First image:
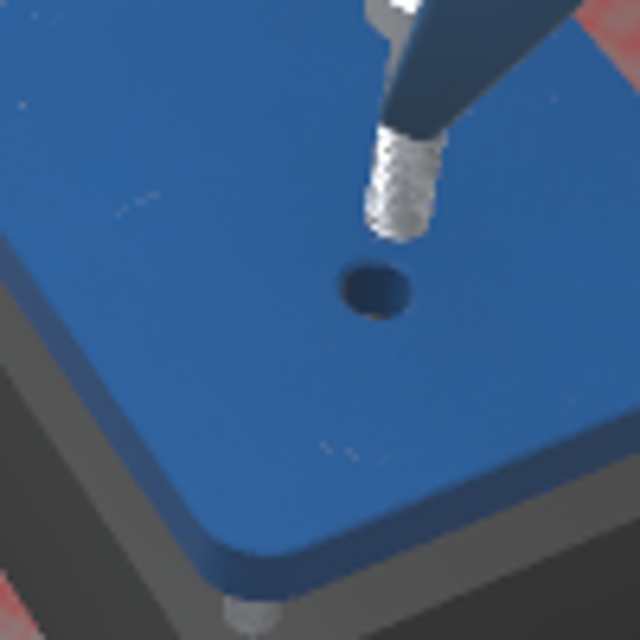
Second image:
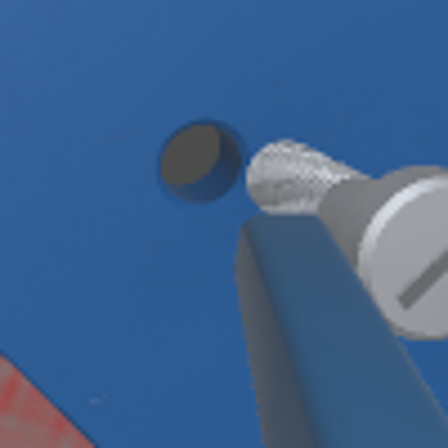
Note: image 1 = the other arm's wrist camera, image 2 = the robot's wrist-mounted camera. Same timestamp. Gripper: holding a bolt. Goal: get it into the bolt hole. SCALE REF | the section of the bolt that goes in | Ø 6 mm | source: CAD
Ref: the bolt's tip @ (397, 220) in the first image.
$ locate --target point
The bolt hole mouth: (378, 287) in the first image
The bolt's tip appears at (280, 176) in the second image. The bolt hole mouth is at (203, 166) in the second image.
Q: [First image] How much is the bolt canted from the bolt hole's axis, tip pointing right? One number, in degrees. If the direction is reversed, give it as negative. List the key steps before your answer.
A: Tip at (397, 220)
10 mm back along its center line: (412, 128)
If it were straight, that would be at (409, 137)
The difference has a component of 1.0 px right
At about 11.47 px/mm, that's 1.0 / 11.47 = 0.1 mm
Its tail end leans asin(0.1 / 10) = 1° that way, so its tip points left
=> -1
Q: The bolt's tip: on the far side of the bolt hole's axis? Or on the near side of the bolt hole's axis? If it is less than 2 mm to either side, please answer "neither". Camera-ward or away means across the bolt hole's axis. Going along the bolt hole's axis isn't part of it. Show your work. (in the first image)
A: The first image: tip at (397, 220), bolt hole at (378, 287)
The second image: tip at (280, 176), bolt hole at (203, 166)
Let g be the gap along the axis, d the offset away from the first image's camera, and s the offset to the right in the first image
s ≈ 0.8 mm
In the first image it looks 6.0 mm out along the axis: 0.69 g + 0.73 d = 6.0
In the second image it looks -3.3 mm across the axis (down is positive): -0.74 d + 0.67 s = -3.3
Solving: g = 3.2 mm, d = 5.2 mm
=> Far side
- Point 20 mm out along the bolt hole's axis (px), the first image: (402, 119)
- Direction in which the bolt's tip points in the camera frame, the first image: [-0.07, 0.58, 0.81]
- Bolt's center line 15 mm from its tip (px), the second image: (367, 222)
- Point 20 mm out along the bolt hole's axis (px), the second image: (277, 230)
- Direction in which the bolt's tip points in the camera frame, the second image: [-0.14, -0.24, 0.96]
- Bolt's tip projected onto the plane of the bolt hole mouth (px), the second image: (268, 167)
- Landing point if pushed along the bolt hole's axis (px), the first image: (393, 246)
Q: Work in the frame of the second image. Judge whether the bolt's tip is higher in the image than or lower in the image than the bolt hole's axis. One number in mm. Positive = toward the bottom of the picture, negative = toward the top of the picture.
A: 0.1
